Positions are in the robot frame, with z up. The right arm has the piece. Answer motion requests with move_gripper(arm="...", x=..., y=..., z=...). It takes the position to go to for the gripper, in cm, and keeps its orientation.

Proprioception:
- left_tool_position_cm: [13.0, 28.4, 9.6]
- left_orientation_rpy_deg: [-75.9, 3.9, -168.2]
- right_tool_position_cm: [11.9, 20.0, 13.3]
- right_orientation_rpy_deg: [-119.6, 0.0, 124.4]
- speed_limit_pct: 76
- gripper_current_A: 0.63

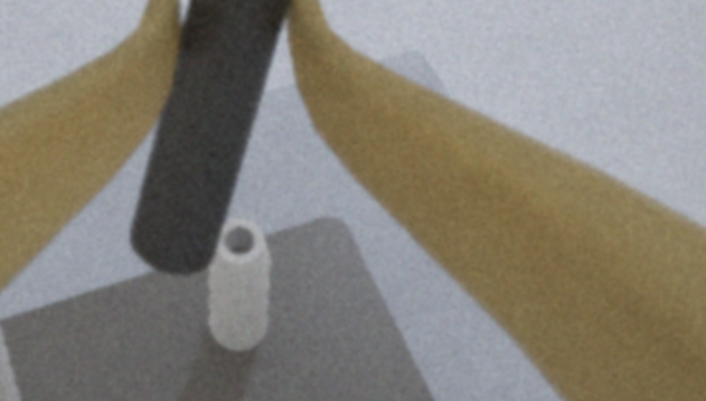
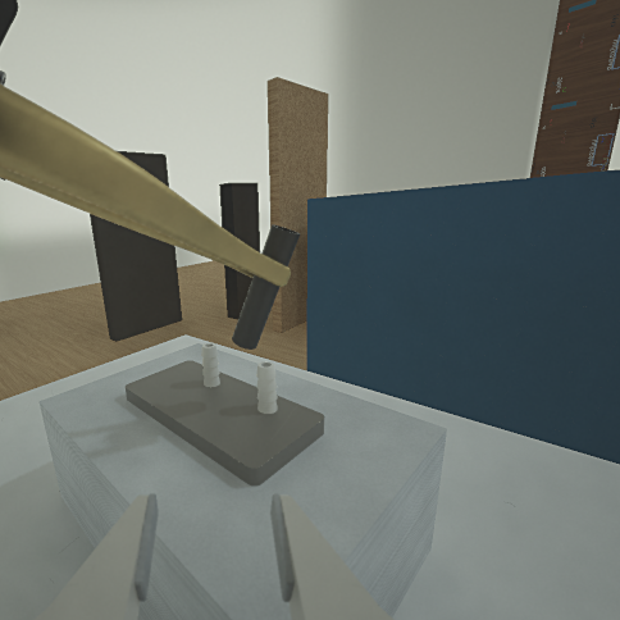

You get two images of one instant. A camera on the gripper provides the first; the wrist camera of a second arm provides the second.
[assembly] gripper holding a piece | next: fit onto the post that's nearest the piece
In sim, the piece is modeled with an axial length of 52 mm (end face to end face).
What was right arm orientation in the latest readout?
[-119.6, 0.0, 124.4]
